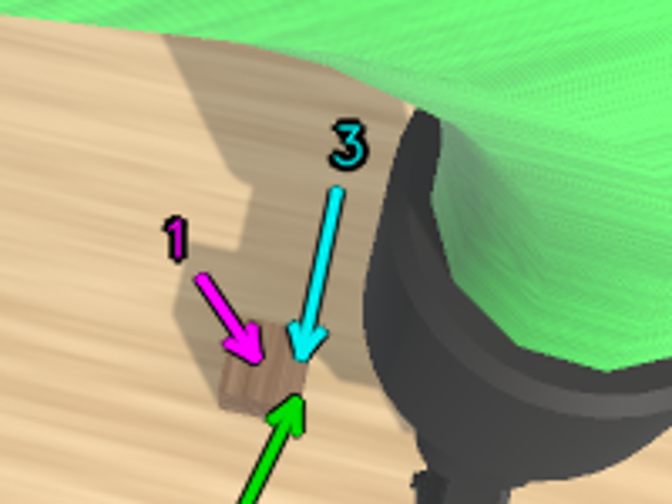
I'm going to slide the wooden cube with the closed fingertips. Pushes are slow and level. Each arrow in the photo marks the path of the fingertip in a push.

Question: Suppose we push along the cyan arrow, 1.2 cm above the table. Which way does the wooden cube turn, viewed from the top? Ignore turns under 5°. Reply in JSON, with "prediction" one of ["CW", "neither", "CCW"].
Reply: {"prediction": "CW"}

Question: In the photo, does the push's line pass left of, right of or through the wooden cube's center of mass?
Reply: Right of it

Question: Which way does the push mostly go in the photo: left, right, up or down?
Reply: down

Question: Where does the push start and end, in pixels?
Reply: From (336, 191) to (301, 355)
